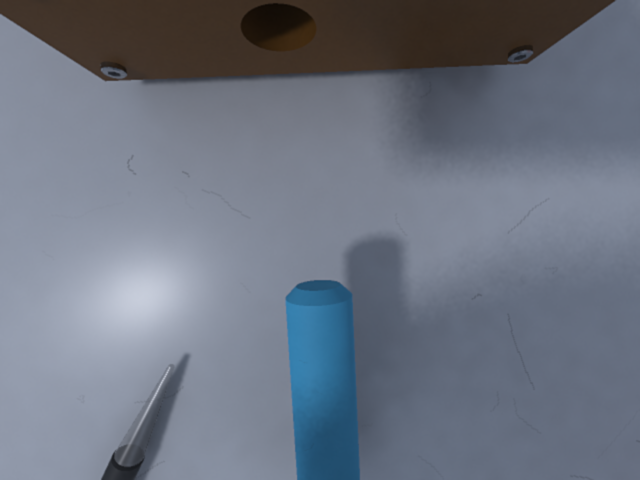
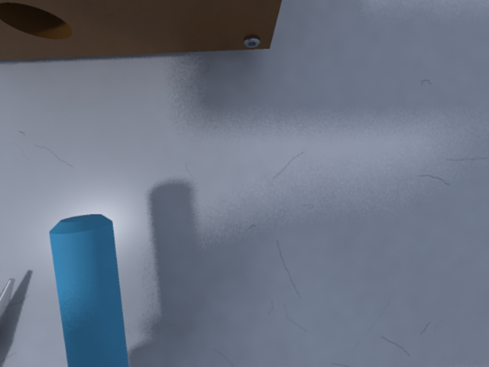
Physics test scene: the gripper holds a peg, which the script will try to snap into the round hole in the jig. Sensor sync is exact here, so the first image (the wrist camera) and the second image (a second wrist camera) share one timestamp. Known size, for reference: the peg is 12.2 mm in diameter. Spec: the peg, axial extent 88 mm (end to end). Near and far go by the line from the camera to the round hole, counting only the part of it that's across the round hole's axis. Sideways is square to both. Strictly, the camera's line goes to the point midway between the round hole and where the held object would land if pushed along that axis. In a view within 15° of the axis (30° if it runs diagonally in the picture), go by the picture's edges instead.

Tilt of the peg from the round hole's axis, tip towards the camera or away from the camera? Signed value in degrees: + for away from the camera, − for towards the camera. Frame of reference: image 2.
0.0
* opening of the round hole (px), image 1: (279, 30)
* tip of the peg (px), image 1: (318, 284)
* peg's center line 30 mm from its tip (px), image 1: (326, 437)
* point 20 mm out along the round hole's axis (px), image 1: (286, 153)
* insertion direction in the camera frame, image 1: [-0.05, -0.99, -0.10]
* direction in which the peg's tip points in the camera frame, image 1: [-0.05, -0.99, -0.10]
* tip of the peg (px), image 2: (81, 217)
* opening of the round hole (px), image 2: (36, 23)
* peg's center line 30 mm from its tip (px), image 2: (96, 334)
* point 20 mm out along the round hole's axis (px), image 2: (49, 117)
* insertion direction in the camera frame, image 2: [-0.05, -0.99, -0.10]
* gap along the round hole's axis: 43.5 mm
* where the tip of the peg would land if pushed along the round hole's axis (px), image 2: (57, 23)
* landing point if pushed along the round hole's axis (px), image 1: (304, 30)
